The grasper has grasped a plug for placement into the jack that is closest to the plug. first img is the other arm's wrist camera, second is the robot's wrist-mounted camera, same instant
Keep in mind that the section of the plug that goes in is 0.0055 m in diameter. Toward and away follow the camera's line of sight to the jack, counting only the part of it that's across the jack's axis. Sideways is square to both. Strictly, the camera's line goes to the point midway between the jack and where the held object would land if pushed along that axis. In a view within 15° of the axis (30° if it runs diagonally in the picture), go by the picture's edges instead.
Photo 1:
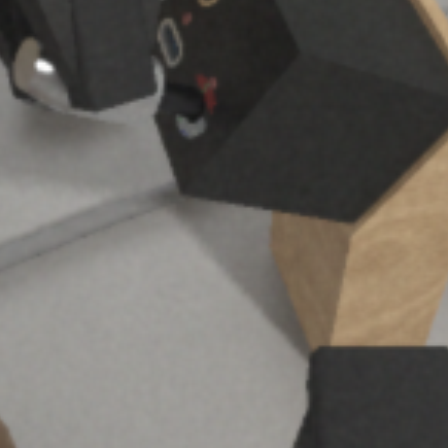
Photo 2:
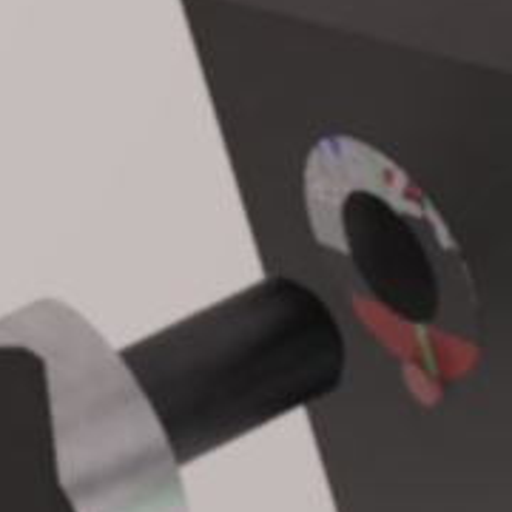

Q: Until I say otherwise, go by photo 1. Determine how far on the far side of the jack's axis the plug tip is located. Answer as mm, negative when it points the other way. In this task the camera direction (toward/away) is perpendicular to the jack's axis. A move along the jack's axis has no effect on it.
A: -3.9
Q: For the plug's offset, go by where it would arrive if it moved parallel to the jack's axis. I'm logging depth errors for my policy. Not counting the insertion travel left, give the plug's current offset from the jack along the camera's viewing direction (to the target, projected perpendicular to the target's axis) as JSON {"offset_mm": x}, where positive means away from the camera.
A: {"offset_mm": -3.9}
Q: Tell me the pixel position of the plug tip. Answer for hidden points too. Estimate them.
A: [195, 103]
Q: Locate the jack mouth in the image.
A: [195, 106]
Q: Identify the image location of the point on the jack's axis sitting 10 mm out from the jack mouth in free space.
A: [148, 95]
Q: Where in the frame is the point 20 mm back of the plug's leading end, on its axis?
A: [95, 79]
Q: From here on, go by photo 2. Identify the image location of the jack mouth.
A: [389, 256]
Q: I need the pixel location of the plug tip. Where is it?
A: [316, 324]
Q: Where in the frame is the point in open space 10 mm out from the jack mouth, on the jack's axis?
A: [195, 352]
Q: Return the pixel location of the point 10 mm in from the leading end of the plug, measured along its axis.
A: [124, 420]
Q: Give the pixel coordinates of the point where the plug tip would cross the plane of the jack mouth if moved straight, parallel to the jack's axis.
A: [367, 298]
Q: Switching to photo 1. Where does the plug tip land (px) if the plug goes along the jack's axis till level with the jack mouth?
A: [208, 106]
